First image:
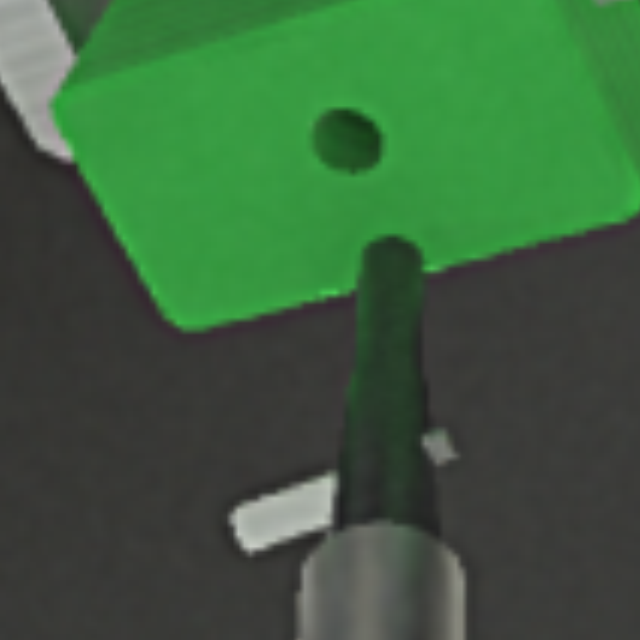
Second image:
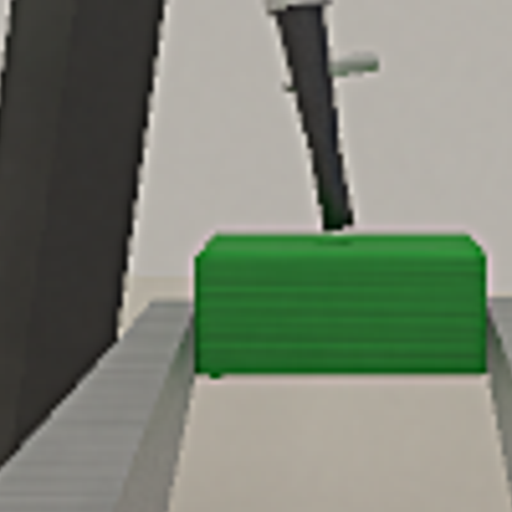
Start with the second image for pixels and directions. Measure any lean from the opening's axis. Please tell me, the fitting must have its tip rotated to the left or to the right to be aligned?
To the left.
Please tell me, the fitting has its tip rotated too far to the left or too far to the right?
Too far to the right.
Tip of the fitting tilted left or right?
Right
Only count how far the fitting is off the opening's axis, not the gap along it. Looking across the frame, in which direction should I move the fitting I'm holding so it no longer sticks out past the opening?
To the left.
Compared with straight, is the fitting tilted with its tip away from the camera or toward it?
It's tilted with its tip toward the camera.
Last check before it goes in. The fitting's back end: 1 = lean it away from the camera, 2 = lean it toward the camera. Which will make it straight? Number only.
2
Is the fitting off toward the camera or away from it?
away
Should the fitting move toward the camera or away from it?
toward
